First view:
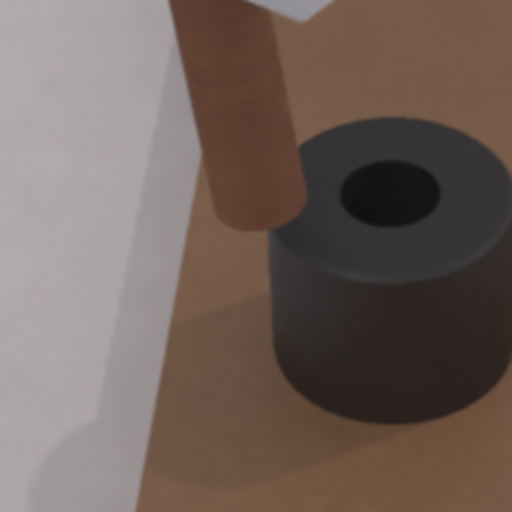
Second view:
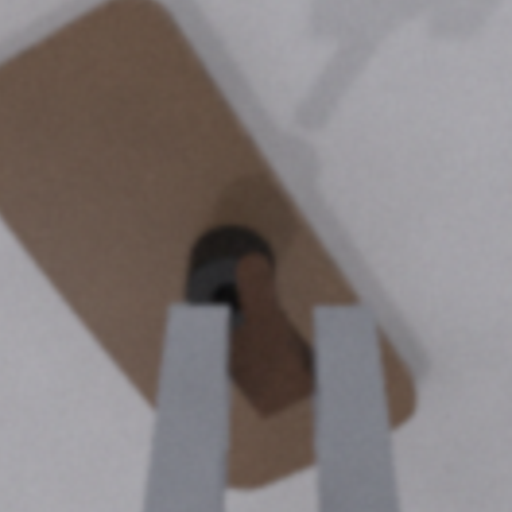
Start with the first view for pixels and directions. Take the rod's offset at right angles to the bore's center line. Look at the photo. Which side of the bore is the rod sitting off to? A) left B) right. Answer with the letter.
A
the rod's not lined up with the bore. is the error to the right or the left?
to the left
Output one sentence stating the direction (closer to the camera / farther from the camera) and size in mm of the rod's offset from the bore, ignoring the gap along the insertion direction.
The rod is 3.5 mm closer to the camera.
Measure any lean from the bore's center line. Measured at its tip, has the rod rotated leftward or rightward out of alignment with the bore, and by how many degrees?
Rightward, 6°
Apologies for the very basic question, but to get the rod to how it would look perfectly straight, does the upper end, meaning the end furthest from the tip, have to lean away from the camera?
No
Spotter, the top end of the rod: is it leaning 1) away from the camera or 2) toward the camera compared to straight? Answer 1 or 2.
1
